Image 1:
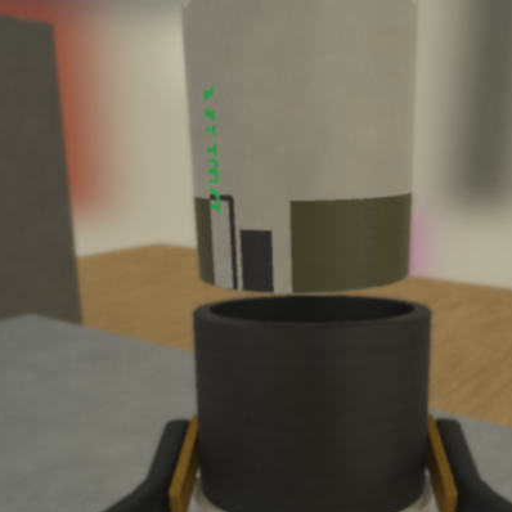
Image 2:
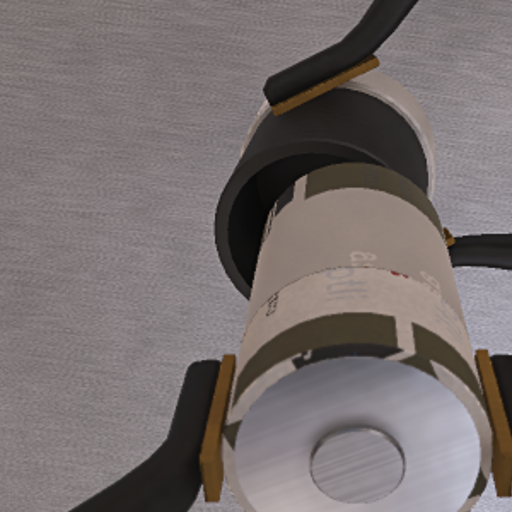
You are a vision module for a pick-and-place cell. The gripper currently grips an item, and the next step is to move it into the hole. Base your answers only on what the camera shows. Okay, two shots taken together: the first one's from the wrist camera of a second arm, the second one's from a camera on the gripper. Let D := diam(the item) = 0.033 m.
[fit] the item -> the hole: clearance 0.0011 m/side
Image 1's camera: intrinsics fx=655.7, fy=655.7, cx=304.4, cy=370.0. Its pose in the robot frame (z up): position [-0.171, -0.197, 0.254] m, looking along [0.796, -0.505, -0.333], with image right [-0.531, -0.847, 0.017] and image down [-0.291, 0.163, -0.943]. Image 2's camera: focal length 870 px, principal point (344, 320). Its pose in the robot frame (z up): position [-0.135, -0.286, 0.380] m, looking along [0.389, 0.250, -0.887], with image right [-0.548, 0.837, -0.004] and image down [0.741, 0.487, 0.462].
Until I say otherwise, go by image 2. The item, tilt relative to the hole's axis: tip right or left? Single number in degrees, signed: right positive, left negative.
-5.0
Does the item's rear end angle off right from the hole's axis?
yes
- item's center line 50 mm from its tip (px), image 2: (356, 408)
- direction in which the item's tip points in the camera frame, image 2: [0.00, -0.49, 0.87]
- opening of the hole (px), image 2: (318, 241)
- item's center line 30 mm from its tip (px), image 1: (300, 66)
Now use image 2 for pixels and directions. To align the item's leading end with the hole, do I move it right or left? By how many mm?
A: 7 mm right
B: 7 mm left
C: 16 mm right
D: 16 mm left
B
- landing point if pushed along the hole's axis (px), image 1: (304, 313)
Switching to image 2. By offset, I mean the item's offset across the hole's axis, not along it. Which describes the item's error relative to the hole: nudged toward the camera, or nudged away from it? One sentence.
It's nudged toward the camera.
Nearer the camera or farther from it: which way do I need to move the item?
Farther from it.
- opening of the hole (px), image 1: (311, 307)
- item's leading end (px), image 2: (353, 248)
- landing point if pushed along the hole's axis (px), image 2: (356, 233)
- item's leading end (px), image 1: (304, 273)
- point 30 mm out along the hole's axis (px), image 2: (295, 324)
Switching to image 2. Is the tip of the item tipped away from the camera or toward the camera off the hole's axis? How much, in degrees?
away, 3.1°
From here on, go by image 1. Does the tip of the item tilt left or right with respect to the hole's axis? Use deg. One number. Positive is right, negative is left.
0.5
